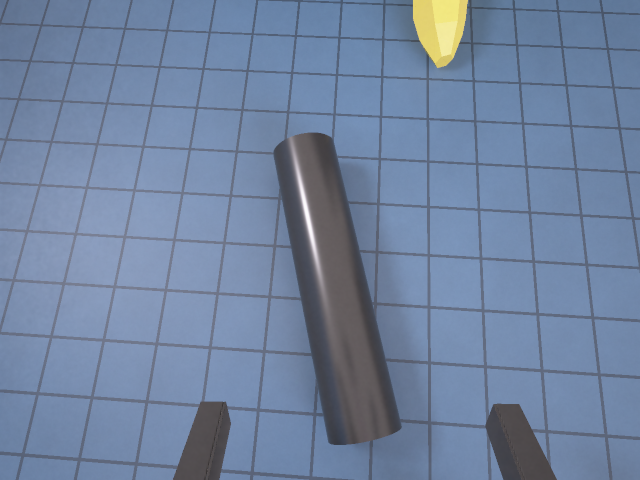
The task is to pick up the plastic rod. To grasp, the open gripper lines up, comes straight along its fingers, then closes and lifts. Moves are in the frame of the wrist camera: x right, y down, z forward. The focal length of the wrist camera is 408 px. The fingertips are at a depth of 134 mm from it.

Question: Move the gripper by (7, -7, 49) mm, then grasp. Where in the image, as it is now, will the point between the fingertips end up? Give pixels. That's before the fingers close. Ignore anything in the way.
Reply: (362, 351)

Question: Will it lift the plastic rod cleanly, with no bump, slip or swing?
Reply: No
